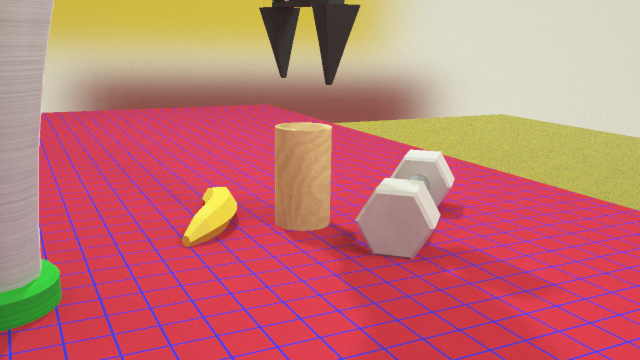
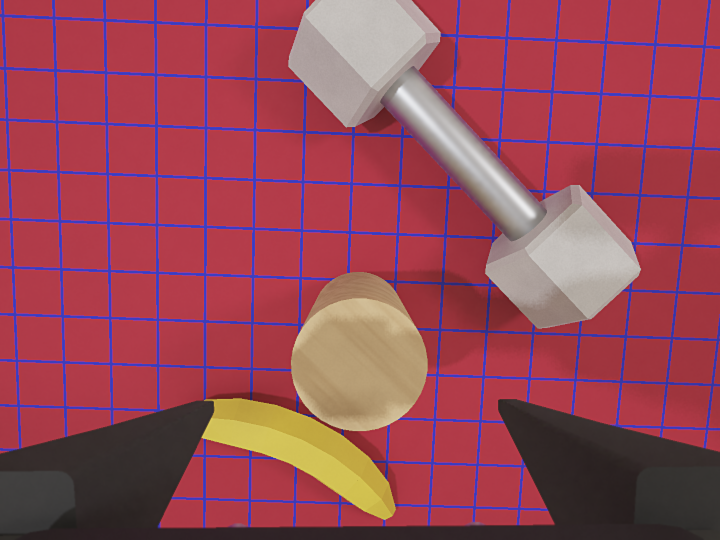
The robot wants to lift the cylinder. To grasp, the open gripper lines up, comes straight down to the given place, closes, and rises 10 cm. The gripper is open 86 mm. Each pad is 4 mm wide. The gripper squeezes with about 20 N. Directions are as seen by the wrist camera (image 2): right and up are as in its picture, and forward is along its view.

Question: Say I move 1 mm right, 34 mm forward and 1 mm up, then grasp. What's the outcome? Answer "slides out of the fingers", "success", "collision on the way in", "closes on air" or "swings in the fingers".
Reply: closes on air

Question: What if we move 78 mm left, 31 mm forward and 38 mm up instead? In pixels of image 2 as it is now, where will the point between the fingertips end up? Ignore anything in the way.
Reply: [146, 278]

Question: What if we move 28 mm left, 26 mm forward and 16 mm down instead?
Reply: [278, 428]
